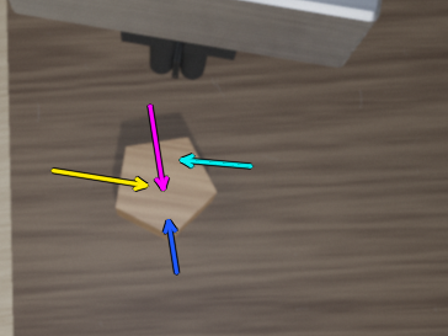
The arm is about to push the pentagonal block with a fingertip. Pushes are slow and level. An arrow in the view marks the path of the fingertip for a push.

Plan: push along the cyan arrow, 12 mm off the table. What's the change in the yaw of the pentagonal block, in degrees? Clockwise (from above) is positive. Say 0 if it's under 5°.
-26
